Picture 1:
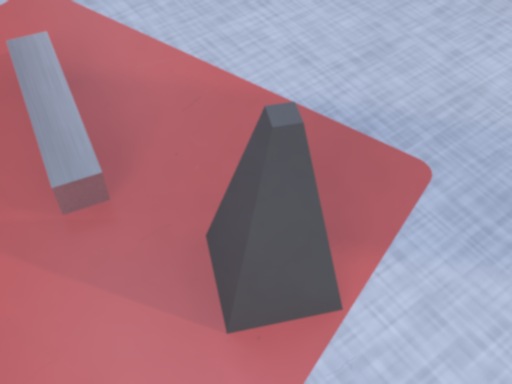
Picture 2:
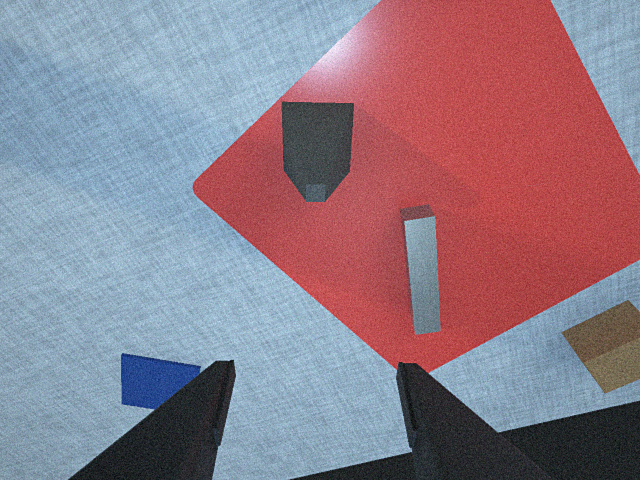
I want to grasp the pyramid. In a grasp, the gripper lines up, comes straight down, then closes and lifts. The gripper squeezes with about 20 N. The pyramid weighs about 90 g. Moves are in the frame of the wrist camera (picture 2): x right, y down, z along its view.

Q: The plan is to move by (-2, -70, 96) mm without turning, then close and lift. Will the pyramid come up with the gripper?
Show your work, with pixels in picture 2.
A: Open fingertips: (268, 185) and (360, 187)
Their height above the table: 84 mm
Way in: clear.
The fingers overlap it by 11 mm from their tips.
Width at the pads: 14 mm
Once gripped, the pads press on it about 10° from head-on.
Weight: about 90 g
Center of mass: (316, 151), 1 mm horizontally from the middle of where it's gripped
The pads can hold that.
Answer: Yes.
